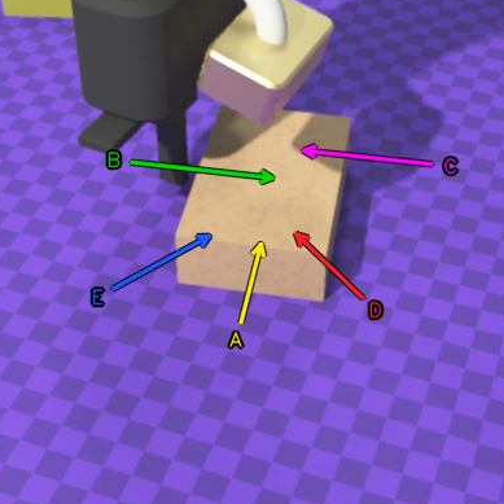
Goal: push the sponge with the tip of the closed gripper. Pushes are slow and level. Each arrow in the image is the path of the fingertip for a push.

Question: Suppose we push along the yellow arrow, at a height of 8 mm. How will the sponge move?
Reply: It slides along with almost no turn.
